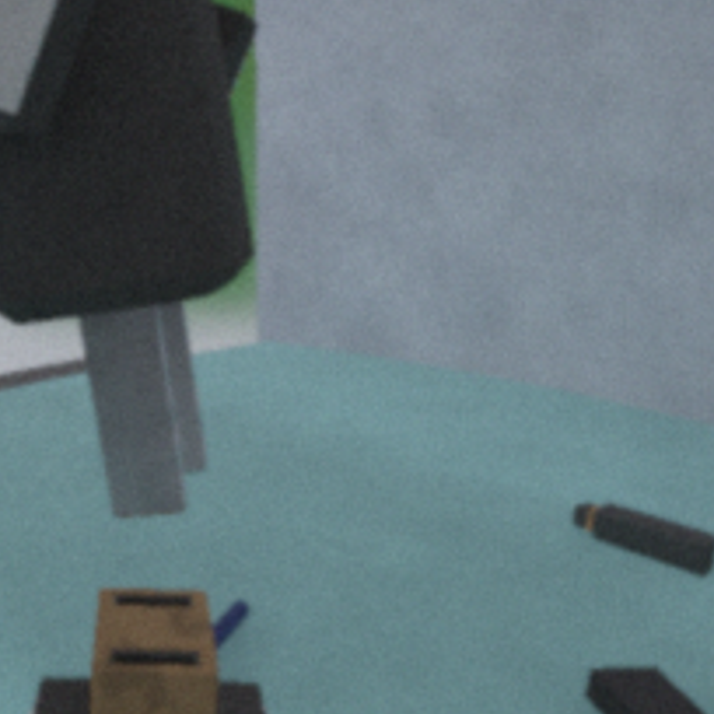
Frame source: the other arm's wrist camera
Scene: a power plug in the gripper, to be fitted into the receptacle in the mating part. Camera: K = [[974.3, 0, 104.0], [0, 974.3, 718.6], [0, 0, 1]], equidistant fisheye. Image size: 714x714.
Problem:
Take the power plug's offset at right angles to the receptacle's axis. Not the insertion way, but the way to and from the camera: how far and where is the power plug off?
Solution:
3.3 mm too far from the camera
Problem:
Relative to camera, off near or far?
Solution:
Far
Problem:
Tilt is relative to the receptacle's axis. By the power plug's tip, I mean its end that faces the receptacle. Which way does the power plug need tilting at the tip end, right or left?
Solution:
Left
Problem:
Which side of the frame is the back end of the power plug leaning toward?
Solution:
Left
